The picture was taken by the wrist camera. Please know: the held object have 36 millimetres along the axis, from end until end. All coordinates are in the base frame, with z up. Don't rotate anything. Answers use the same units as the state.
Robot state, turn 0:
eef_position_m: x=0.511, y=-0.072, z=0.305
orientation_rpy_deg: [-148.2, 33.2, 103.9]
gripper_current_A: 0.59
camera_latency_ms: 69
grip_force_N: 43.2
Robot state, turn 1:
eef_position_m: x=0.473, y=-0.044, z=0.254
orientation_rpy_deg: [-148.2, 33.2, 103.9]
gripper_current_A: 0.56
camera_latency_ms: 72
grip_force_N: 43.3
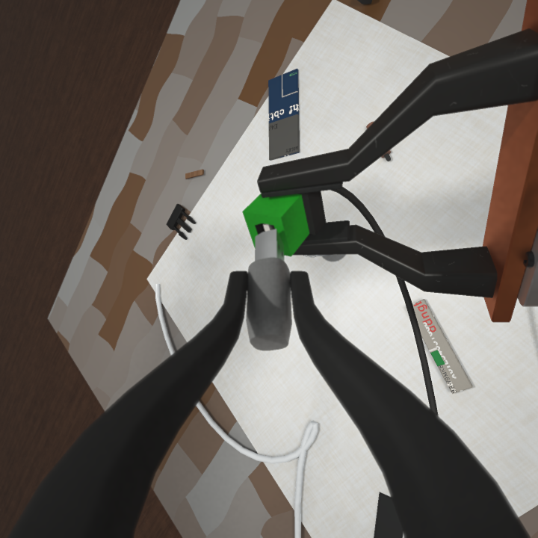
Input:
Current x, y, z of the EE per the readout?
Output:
x=0.473, y=-0.044, z=0.254
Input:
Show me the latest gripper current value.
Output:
0.56 A
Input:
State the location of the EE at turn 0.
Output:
x=0.511, y=-0.072, z=0.305
